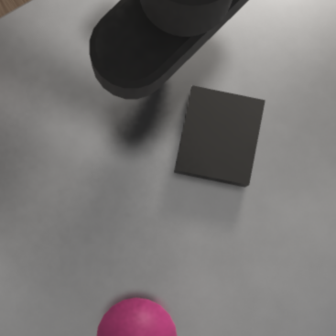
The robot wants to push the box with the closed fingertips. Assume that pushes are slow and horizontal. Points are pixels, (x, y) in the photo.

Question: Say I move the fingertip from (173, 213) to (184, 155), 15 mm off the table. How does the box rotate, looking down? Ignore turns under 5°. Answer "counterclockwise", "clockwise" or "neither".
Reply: clockwise
